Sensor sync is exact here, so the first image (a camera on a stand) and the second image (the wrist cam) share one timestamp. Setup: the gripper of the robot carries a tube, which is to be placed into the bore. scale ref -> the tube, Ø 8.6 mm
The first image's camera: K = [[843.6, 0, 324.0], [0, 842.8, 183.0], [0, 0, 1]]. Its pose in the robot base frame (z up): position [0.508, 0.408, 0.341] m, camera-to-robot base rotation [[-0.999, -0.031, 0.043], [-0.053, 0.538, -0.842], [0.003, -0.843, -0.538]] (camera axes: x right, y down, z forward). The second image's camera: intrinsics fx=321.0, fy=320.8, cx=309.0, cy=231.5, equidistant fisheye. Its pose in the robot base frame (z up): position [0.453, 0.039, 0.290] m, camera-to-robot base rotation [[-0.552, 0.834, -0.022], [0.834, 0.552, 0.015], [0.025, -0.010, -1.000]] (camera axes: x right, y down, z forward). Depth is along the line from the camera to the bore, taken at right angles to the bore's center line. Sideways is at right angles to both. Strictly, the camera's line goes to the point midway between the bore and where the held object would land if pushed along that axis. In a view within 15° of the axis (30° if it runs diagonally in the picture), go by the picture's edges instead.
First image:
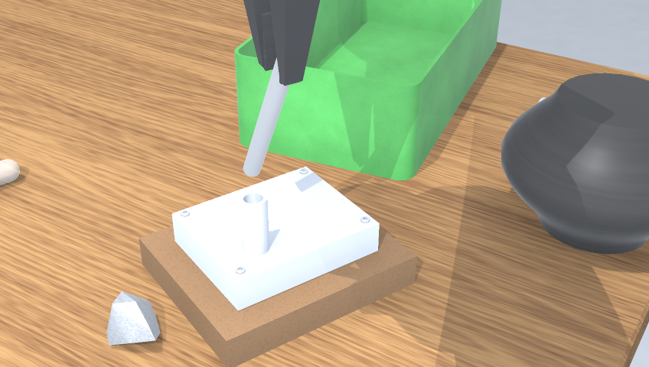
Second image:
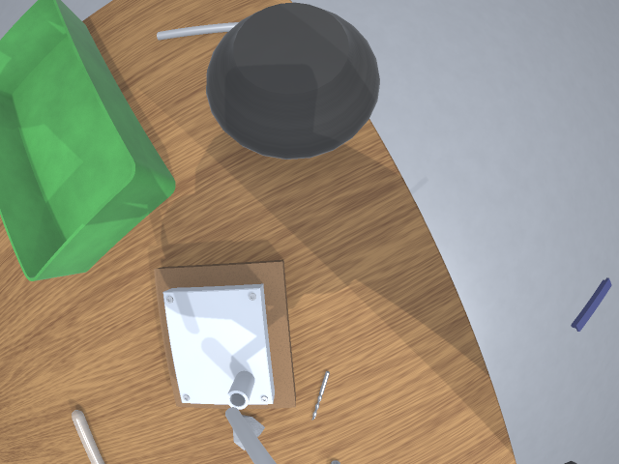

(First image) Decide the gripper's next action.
Swing the tube's back end 11.7° left and 25.1° away from the camera, pivoting on its tip. Then guide it straight in.

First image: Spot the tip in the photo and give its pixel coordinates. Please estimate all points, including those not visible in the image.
(251, 169)

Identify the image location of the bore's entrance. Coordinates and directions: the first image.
(253, 197)

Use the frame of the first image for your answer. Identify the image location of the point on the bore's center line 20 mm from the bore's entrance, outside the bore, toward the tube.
(251, 163)

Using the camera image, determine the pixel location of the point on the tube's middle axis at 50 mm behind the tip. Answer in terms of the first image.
(271, 106)

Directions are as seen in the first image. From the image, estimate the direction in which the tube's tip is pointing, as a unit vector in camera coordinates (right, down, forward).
[-0.25, 0.54, 0.81]

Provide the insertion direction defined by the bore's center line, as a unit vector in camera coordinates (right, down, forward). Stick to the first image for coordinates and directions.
[0.00, 0.84, 0.54]

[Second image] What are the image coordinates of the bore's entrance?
(237, 400)

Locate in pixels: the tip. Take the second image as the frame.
(232, 413)

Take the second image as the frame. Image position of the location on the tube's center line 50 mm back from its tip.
(264, 462)

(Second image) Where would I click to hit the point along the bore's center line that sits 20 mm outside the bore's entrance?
(231, 416)

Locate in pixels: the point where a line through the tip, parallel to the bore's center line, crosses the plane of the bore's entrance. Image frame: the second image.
(237, 400)

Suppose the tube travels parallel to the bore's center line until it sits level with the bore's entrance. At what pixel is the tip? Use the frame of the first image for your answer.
(253, 197)
